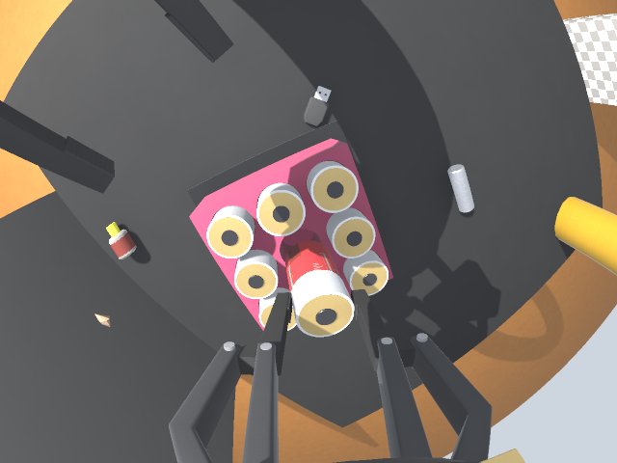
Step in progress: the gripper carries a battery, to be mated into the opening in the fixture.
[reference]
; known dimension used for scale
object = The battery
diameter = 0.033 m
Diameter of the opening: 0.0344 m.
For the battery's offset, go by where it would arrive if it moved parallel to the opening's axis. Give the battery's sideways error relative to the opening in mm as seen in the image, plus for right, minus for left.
+2 mm

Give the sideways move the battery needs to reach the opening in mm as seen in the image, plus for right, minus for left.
-2 mm

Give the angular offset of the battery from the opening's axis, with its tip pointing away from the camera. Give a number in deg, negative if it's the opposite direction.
-2
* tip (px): [307, 260]
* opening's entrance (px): [301, 249]
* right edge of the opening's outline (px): [322, 243]
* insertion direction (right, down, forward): [-0.15, -0.36, 0.92]
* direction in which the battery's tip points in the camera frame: [-0.18, -0.40, 0.90]
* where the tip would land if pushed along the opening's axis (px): [304, 248]
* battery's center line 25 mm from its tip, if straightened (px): [312, 278]
